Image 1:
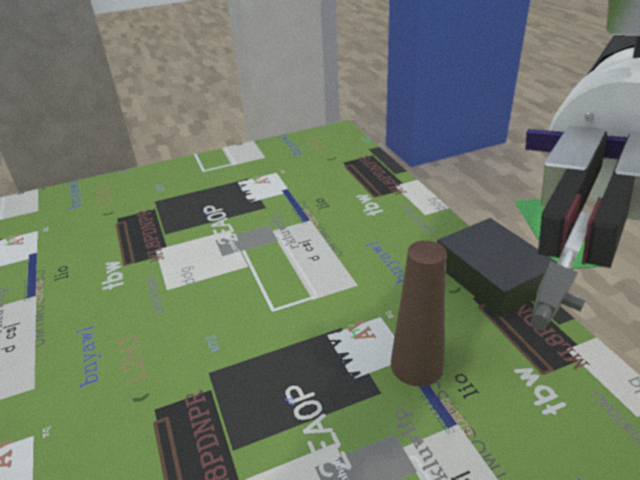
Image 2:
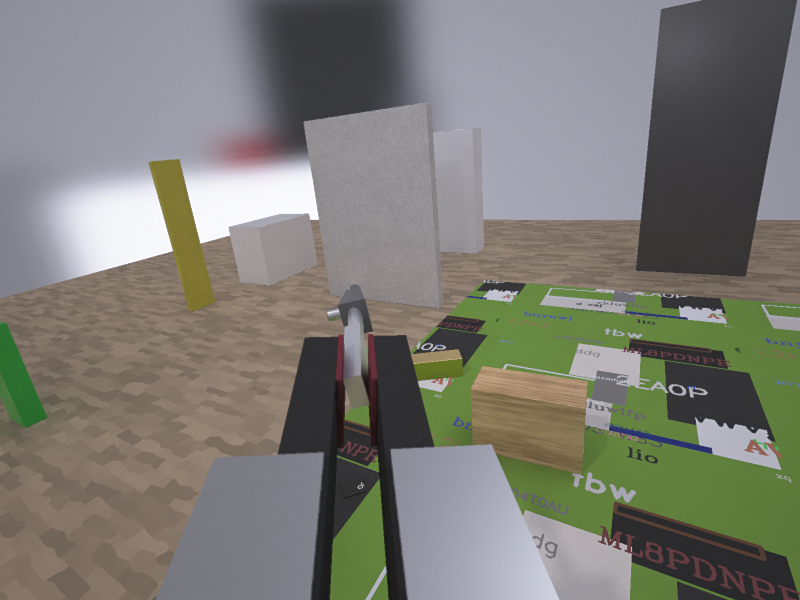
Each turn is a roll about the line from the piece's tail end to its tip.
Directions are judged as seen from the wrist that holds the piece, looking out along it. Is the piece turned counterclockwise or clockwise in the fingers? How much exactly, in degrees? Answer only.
Counterclockwise, 13.4°
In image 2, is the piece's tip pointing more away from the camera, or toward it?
Away
